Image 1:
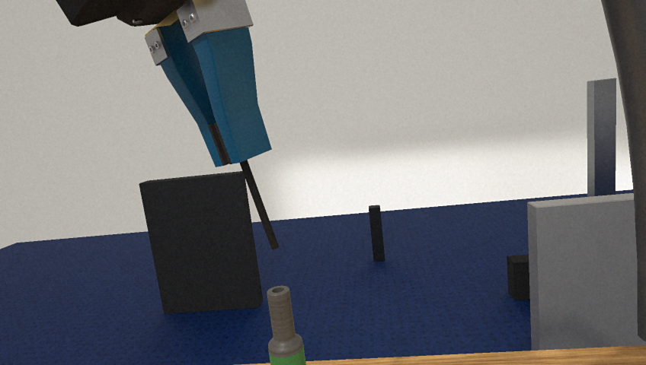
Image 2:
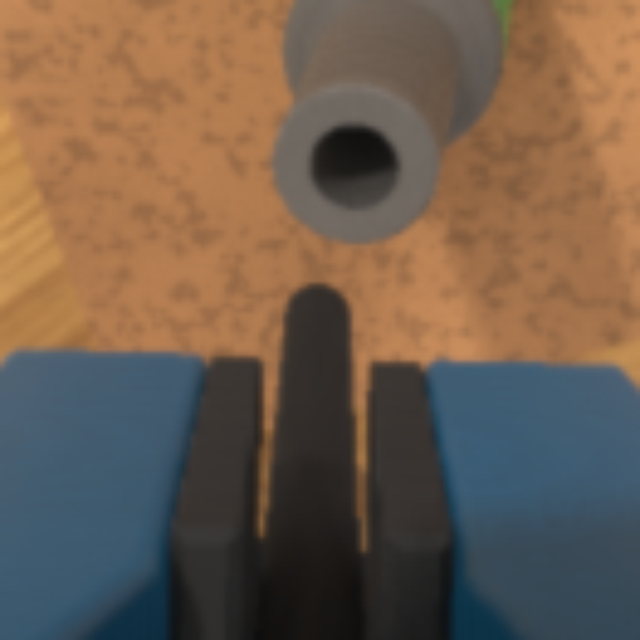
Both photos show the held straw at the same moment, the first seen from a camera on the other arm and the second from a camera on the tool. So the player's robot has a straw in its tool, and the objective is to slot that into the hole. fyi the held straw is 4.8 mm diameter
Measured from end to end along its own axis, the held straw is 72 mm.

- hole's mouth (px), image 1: (278, 290)
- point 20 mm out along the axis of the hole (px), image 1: (273, 259)
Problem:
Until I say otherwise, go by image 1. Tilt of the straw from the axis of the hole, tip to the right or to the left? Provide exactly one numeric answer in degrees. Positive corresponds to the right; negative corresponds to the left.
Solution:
11.7
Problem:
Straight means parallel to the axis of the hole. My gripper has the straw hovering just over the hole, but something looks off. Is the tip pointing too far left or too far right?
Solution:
Too far right.
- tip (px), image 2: (317, 315)
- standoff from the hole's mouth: 26.8 mm
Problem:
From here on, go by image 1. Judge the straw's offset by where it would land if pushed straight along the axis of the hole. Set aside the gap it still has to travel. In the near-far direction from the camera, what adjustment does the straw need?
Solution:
Move it nearer the camera.
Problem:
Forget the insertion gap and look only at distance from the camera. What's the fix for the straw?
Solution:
Move it toward the camera.
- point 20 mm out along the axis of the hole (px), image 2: (327, 249)
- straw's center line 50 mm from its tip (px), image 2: (311, 536)
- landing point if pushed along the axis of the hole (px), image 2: (355, 196)
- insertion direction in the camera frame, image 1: [0.11, 0.98, 0.17]
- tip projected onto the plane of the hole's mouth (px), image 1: (281, 288)
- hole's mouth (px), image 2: (354, 166)
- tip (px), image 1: (275, 248)
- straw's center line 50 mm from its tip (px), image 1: (247, 172)
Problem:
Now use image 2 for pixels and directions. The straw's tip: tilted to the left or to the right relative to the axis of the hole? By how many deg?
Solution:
left, 3.4 degrees
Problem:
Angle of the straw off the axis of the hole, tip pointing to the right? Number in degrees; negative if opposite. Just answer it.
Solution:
-3.4
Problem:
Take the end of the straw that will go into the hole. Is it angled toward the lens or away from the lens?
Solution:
Away from the lens
